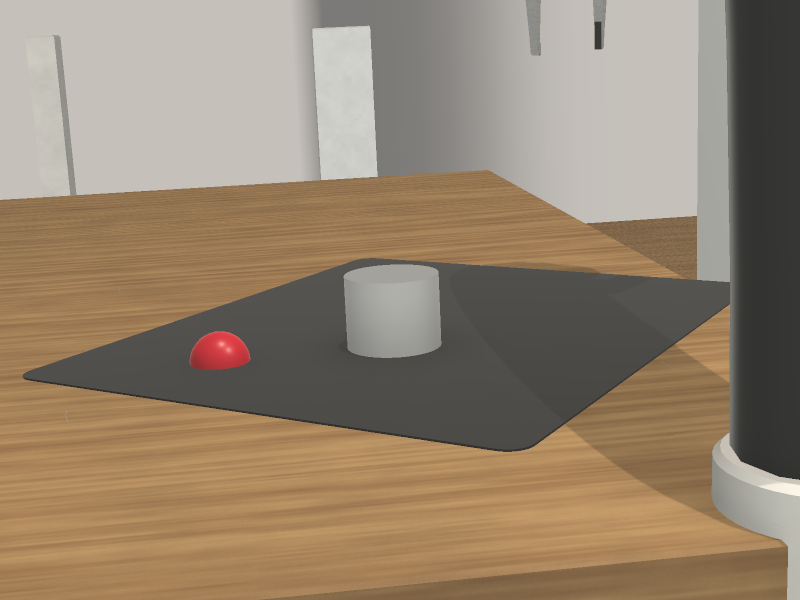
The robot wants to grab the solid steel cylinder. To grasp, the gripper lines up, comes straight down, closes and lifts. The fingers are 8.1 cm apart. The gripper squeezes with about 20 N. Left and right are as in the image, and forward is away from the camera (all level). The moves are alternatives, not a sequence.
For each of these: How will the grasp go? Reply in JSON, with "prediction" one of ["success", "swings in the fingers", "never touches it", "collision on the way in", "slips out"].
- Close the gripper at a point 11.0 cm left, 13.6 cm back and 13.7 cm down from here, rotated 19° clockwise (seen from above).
{"prediction": "slips out"}
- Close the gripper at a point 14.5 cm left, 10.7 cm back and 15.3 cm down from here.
{"prediction": "slips out"}
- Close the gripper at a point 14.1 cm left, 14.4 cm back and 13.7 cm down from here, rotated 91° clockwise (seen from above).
{"prediction": "slips out"}
